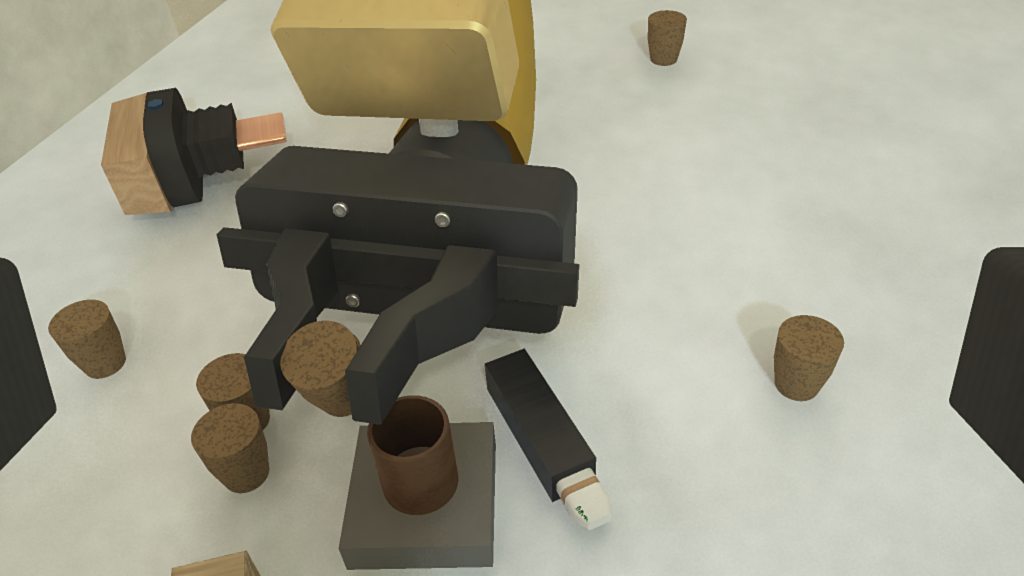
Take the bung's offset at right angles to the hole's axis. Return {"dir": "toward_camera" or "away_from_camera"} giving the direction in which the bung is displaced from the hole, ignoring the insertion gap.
{"dir": "away_from_camera"}
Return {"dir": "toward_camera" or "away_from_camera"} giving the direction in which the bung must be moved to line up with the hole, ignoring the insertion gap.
{"dir": "toward_camera"}
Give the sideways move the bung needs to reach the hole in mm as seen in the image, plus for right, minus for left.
+15 mm
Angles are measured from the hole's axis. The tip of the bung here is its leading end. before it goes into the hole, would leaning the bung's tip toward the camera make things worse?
no
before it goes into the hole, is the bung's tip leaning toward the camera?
no
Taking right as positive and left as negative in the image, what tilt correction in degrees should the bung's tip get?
-7.7°
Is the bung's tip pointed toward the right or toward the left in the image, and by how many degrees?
Toward the right, 7.7°
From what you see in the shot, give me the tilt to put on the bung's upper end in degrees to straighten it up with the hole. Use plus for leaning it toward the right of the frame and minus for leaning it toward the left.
7.7°
